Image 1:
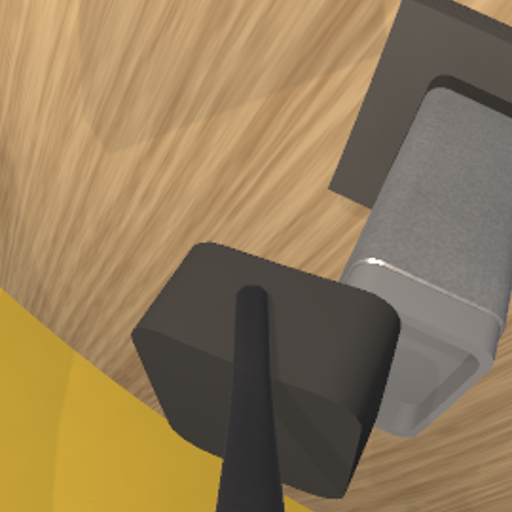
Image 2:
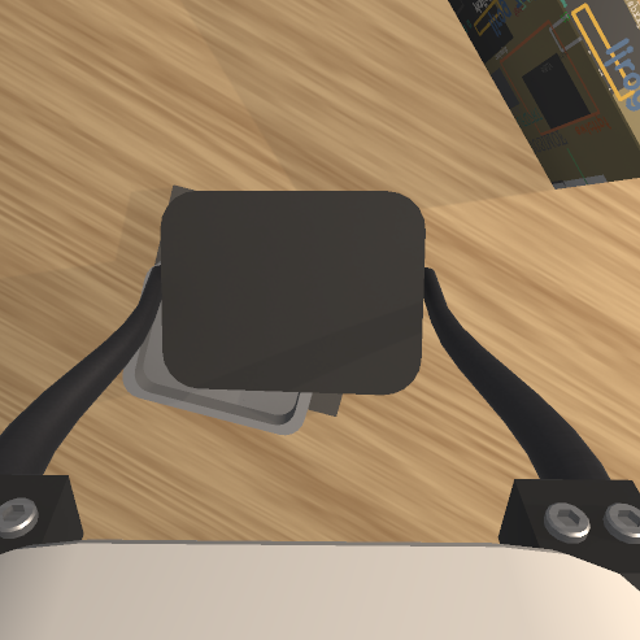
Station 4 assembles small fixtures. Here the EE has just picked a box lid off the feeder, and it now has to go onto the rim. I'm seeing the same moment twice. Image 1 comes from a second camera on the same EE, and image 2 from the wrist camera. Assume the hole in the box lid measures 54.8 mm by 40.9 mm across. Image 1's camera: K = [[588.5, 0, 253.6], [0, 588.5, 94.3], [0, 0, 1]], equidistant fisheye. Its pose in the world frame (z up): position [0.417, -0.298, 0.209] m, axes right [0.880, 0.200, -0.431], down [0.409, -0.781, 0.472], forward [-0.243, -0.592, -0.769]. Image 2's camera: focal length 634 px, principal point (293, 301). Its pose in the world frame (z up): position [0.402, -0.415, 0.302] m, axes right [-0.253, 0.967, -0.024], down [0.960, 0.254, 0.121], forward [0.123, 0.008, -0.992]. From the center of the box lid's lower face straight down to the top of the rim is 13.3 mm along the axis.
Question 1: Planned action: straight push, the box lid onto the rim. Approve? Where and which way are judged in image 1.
Not yet. Swing the box lid's back end 5° to the near side, pivoting on its leading end. Turn it 14° clockwise, as seen from its back end. Move the box lid 0.023 m right and 0.018 m to the far side. Then slide it straight on.
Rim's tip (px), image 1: (383, 376)
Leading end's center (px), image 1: (291, 345)
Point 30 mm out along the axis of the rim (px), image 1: (342, 474)
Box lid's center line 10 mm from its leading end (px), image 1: (273, 381)
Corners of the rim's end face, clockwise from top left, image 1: (347, 286), (503, 357), (409, 441), (287, 386)
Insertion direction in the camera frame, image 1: [0.43, -0.47, 0.77]
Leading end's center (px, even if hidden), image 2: (299, 284)
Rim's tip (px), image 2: (225, 350)
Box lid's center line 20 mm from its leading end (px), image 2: (291, 292)
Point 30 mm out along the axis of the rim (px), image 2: (209, 375)
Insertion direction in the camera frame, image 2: [0.02, -0.12, 0.99]
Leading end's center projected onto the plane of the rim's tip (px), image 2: (299, 279)
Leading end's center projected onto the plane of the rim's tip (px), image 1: (313, 304)
